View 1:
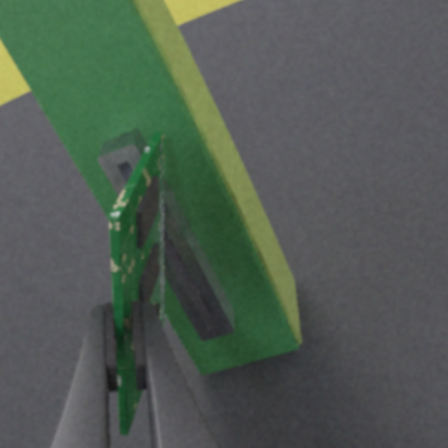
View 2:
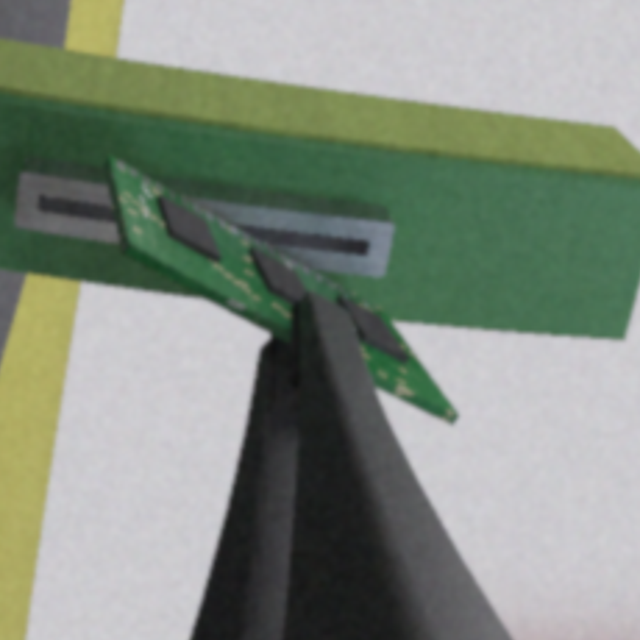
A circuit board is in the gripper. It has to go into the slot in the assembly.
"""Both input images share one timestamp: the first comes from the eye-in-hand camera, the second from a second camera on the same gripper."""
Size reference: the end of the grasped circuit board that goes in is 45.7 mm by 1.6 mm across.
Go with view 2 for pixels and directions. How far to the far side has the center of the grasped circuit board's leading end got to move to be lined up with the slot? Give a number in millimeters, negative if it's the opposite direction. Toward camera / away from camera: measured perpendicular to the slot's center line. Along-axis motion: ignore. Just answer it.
-1.5
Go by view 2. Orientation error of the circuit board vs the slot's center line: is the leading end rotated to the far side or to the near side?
far side
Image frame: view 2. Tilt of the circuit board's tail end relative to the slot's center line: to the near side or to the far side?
near side
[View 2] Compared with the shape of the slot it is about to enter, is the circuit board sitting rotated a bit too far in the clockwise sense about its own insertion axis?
Yes
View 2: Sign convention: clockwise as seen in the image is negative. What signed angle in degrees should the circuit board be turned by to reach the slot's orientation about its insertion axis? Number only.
24
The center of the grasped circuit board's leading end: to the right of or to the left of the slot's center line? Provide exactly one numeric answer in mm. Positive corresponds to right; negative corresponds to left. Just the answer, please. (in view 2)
5.8
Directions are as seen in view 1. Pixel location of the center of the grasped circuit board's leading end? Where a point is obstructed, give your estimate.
(160, 235)
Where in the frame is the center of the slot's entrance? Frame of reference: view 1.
(171, 252)
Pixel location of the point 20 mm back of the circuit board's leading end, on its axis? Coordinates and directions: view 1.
(138, 290)
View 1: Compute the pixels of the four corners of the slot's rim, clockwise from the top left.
(116, 165), (127, 160), (218, 327), (208, 329)
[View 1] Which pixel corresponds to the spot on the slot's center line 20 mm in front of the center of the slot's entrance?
(164, 314)
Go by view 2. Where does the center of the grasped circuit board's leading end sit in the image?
(247, 240)
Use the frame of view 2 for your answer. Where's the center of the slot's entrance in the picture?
(204, 227)
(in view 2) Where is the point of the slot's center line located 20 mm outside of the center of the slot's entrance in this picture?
(206, 288)
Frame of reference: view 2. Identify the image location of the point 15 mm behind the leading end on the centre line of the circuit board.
(267, 280)
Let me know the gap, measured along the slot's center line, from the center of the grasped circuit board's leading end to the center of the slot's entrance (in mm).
2.0 mm
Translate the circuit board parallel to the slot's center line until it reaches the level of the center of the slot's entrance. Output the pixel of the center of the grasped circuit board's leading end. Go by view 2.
(247, 235)
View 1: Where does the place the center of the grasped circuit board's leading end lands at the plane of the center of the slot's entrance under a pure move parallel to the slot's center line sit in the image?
(160, 230)
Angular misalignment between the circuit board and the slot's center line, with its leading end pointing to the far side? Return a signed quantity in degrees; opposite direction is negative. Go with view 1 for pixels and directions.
4
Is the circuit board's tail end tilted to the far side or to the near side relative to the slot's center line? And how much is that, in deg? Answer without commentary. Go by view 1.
near side, 4 degrees
